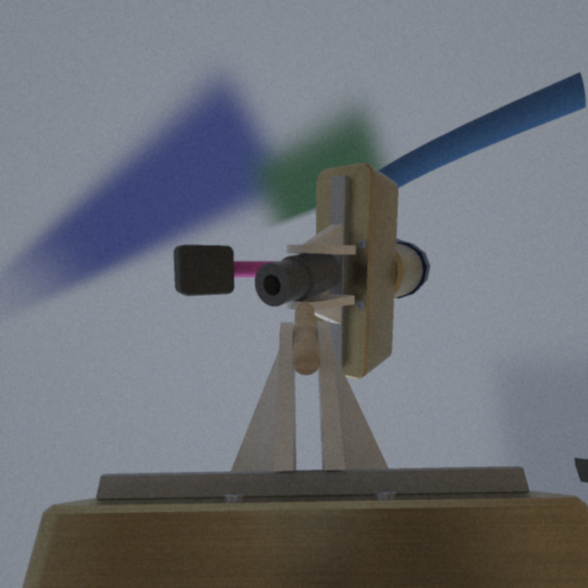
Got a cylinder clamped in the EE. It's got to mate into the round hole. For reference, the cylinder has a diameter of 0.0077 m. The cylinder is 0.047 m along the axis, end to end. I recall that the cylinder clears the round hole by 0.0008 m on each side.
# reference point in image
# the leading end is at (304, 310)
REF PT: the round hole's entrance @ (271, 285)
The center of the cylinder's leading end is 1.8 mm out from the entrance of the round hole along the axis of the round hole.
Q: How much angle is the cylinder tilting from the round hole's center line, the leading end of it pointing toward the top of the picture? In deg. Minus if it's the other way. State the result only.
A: 14
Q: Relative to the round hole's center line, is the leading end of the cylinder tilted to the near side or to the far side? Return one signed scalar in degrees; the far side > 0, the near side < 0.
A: 29
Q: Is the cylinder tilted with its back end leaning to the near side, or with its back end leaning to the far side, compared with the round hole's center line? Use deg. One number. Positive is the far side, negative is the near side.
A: -29
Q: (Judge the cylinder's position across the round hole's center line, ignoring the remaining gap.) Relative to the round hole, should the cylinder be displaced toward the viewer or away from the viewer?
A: Away from the viewer
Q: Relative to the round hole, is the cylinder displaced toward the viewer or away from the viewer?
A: Toward the viewer
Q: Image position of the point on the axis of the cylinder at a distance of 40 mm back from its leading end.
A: (305, 352)
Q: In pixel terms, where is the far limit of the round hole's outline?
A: (263, 288)
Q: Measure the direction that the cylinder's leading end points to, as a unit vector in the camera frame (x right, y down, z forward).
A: [0.01, -0.26, 0.96]
